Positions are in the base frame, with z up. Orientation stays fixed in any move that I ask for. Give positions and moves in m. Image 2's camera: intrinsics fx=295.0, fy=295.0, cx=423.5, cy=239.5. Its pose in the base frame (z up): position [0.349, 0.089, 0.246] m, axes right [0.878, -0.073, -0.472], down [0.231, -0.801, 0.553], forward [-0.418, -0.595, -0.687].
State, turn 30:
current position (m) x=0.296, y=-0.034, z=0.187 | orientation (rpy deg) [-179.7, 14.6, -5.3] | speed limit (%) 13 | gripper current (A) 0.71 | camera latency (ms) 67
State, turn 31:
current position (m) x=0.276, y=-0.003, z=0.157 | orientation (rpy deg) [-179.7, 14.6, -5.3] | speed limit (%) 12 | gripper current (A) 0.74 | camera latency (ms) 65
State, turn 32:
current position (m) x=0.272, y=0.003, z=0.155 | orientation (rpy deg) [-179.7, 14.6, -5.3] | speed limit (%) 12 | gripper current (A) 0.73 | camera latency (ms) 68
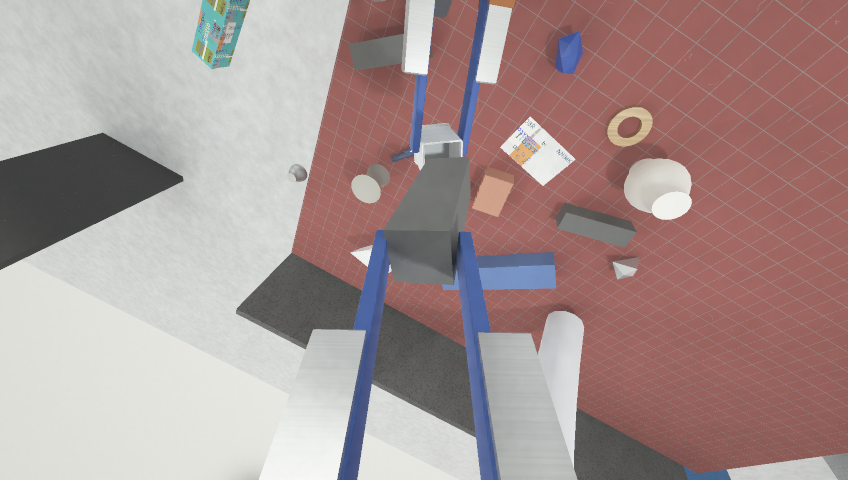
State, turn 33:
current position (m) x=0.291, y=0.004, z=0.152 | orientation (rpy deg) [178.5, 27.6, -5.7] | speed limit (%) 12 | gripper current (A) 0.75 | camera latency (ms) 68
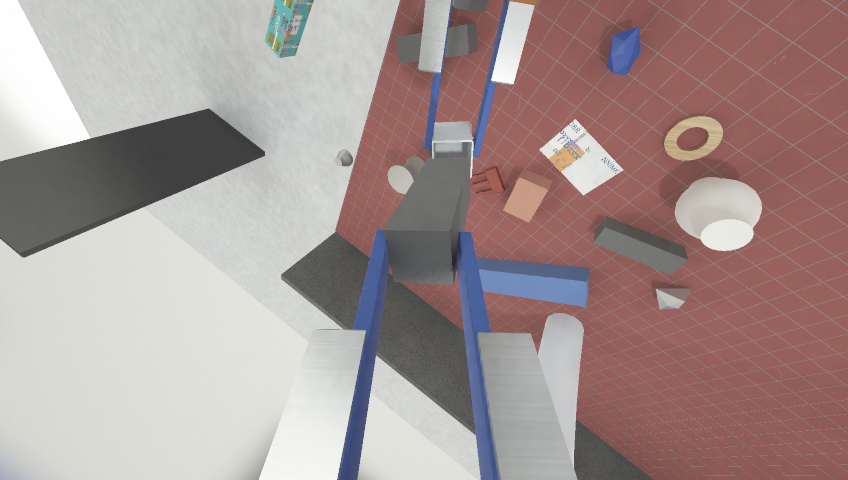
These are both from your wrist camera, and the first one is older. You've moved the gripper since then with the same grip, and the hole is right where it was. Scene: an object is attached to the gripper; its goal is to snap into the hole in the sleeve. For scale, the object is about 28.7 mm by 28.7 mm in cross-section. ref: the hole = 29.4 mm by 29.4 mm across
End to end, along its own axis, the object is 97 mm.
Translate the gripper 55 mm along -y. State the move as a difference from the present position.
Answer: x=0.000, y=-0.055, z=0.000
